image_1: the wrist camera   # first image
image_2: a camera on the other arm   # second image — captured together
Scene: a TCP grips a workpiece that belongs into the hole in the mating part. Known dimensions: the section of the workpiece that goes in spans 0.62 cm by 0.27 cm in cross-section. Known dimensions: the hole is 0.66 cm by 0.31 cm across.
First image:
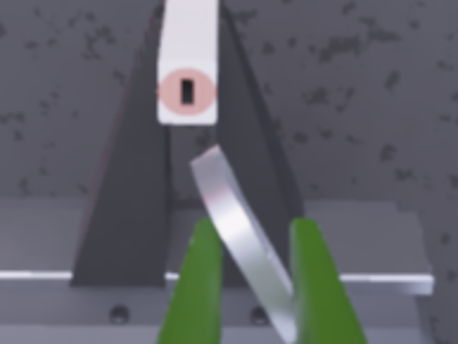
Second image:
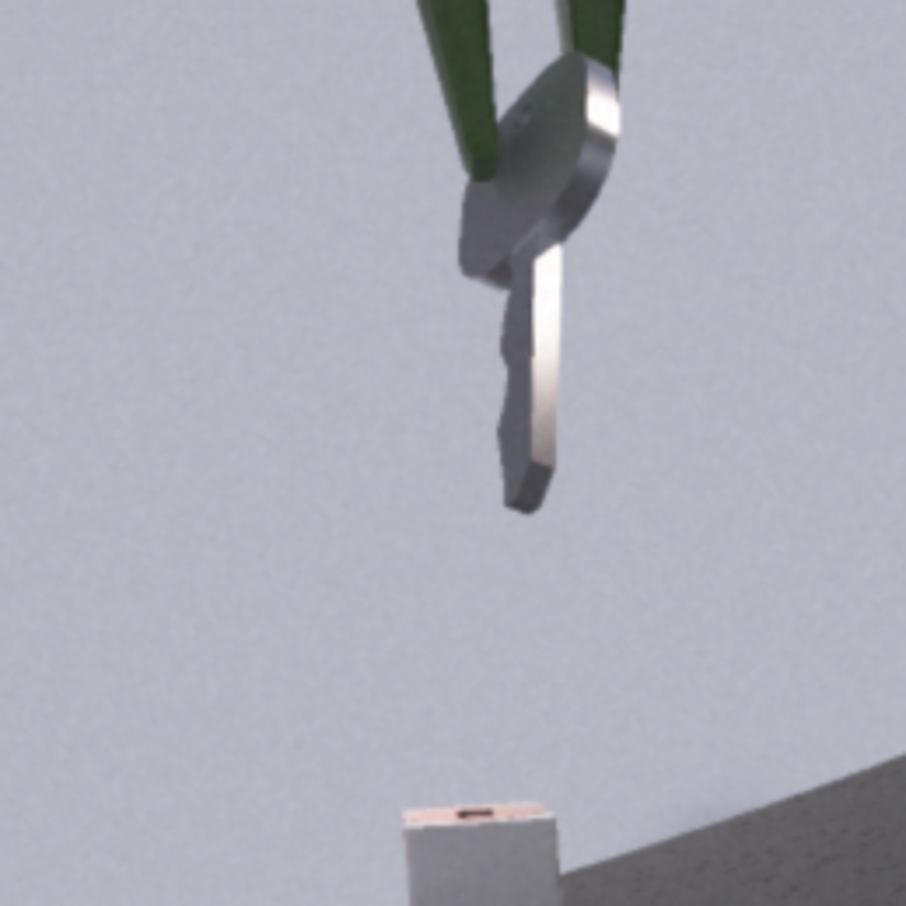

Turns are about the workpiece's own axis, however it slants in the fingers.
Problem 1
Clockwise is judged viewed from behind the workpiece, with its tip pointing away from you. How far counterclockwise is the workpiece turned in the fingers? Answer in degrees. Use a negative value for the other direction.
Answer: +30
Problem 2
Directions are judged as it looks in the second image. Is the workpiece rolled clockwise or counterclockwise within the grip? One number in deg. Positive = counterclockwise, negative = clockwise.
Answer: -30
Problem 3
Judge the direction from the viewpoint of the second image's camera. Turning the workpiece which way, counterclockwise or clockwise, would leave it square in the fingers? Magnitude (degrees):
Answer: counterclockwise, 30°
